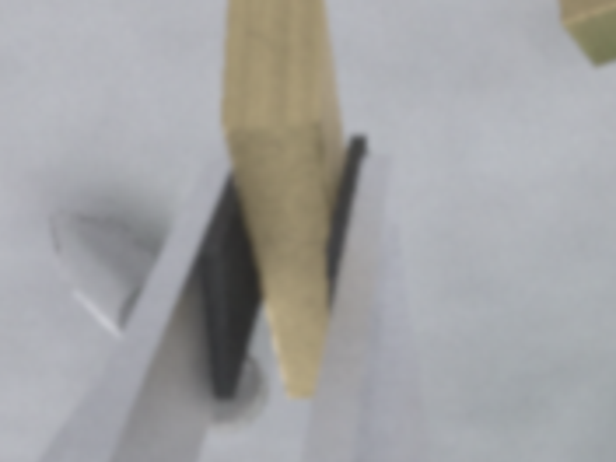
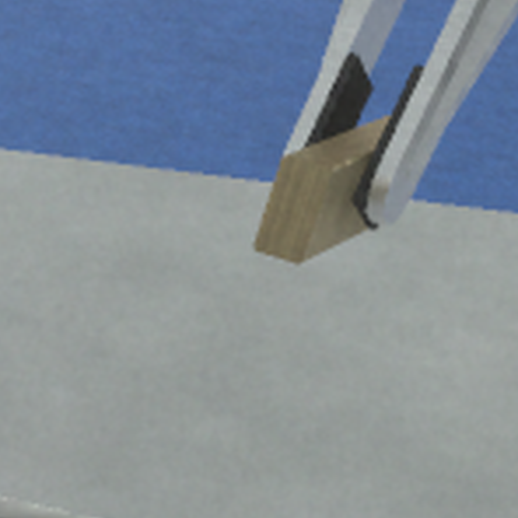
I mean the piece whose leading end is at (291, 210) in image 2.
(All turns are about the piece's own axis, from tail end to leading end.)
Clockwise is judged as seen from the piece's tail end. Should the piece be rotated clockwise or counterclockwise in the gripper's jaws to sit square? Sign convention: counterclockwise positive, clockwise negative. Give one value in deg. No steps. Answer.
-3
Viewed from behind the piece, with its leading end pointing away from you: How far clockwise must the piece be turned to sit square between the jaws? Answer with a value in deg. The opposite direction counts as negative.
3
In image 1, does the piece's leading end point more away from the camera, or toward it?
away
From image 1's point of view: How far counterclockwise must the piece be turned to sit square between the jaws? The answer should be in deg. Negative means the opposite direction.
-3
